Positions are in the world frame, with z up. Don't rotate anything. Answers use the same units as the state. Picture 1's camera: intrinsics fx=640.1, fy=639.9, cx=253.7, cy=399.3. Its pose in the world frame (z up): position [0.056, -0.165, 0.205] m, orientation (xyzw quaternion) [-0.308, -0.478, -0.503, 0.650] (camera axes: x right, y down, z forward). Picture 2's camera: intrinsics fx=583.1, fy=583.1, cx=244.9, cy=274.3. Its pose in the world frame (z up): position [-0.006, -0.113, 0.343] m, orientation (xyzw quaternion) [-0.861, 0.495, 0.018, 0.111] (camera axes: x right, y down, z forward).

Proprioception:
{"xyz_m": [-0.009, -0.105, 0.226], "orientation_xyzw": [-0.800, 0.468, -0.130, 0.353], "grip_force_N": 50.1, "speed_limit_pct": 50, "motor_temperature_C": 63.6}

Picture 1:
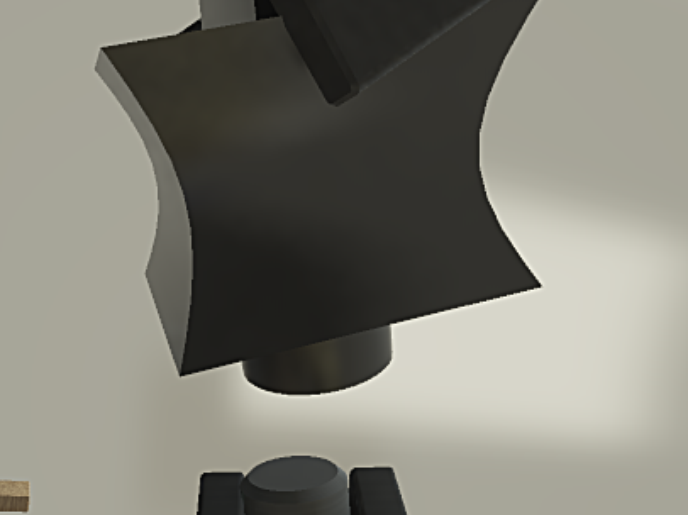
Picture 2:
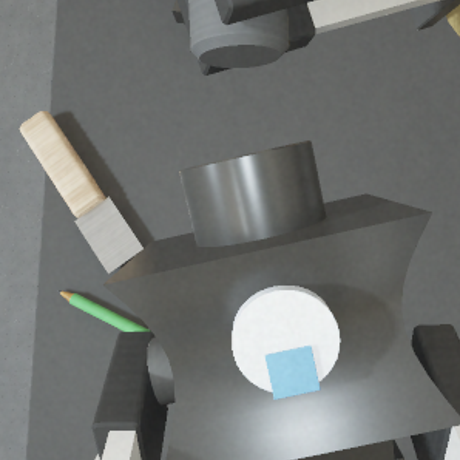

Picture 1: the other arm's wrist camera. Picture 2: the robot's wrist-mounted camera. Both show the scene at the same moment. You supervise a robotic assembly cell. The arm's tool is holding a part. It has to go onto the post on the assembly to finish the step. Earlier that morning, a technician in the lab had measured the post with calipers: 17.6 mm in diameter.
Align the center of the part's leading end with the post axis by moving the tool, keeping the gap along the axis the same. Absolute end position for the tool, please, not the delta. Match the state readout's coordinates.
[-0.008, -0.104, 0.221]
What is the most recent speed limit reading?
50%
